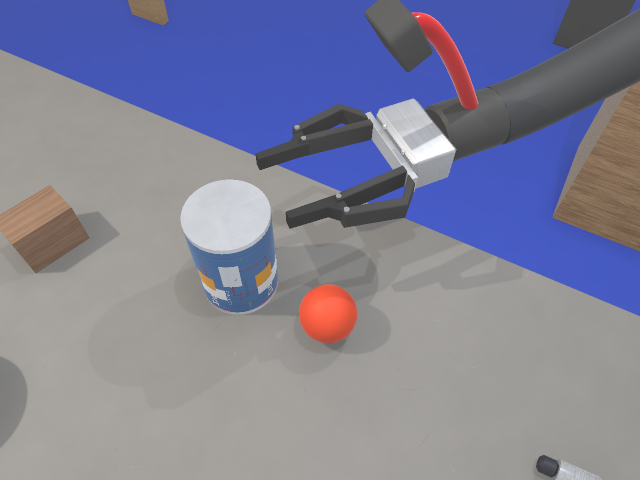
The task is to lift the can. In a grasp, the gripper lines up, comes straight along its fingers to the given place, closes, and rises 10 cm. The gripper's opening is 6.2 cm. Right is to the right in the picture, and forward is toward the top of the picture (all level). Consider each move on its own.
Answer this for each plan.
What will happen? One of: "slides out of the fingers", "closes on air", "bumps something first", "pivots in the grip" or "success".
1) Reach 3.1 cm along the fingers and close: bumps something first
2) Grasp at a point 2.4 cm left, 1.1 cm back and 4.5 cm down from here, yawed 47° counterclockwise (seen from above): bumps something first
